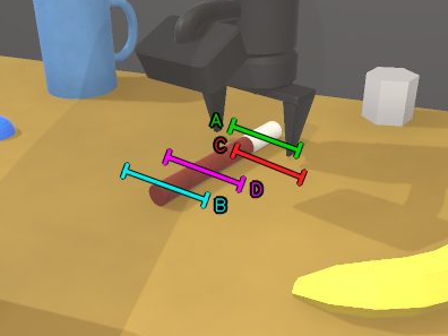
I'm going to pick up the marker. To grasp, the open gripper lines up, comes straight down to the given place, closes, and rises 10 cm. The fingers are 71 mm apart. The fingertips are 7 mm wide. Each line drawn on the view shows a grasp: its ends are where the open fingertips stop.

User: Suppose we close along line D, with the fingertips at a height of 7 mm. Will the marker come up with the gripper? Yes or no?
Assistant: Yes
